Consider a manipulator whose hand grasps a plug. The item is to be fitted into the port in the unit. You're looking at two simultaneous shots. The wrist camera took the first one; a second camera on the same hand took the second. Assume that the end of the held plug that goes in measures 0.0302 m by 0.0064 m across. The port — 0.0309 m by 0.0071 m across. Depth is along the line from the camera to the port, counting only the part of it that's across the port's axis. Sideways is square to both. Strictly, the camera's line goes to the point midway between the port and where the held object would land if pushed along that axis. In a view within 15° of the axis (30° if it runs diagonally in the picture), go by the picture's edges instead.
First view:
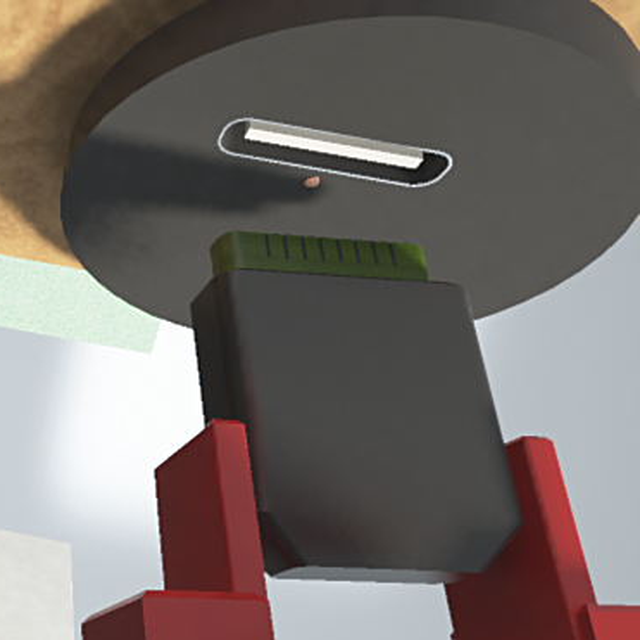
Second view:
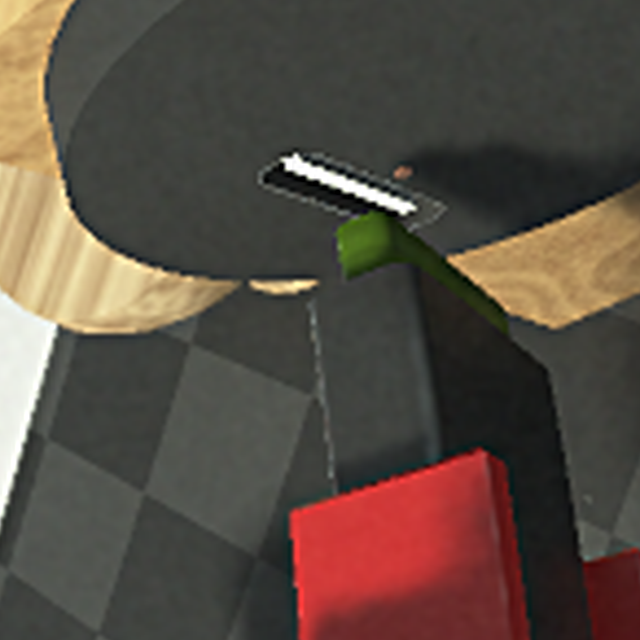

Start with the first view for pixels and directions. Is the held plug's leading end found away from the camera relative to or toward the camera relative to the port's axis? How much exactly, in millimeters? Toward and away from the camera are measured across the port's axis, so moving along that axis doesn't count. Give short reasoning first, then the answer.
The first view: tip at (315, 248), port at (332, 152)
The second view: tip at (426, 272), port at (357, 194)
Let g be the gap along the axis, d the offset away from the first view's camera, and s the offset to the right in the first view
s ≈ -1.8 mm
In the first view it looks 12.9 mm out along the axis: 0.78 g + 0.63 d + 0.01 s = 12.9
In the second view it looks 9.9 mm out along the axis: 0.92 g - 0.31 d - 0.24 s = 9.9
Solving: g = 12.1 mm, d = 5.5 mm
So: 5.5 mm away
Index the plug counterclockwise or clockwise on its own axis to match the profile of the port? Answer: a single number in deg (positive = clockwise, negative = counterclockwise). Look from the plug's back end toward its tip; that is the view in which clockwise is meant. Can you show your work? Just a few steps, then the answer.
Across its tip, its midline runs from (213, 241) to (414, 256)
Matched to the port, that would run from (209, 246) to (420, 251)
So it's rolled about 5° clockwise
So: -5
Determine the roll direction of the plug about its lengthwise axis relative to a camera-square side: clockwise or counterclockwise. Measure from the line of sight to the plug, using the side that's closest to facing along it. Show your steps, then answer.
Across its tip, its midline runs from (213, 241) to (414, 256)
Square to the camera, that would run from (205, 273) to (438, 220)
So it's rolled about 35° clockwise
So: clockwise
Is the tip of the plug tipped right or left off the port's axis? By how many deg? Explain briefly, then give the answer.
Tip at (315, 248)
30 mm back along its center line: (351, 448)
If it were straight, that would be at (308, 444)
The difference has a component of 44.0 px right
At about 8.59 px/mm, that's 44.0 / 8.59 = 5.1 mm
Its back end leans asin(5.1 / 30) = 10° that way, so its tip points left
So: 10 degrees left
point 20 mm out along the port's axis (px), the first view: (328, 274)
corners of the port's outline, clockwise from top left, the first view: (232, 116), (458, 156), (428, 187), (214, 149)
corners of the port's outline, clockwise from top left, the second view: (250, 179), (301, 149), (449, 209), (403, 233)
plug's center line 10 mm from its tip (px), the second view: (442, 357)
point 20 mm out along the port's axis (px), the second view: (405, 360)
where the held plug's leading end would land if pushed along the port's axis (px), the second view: (395, 171)
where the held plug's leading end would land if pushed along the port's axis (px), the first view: (317, 178)
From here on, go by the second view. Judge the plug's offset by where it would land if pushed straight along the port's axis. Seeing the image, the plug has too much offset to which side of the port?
The right
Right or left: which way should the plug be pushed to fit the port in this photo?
It should be pushed to the left.
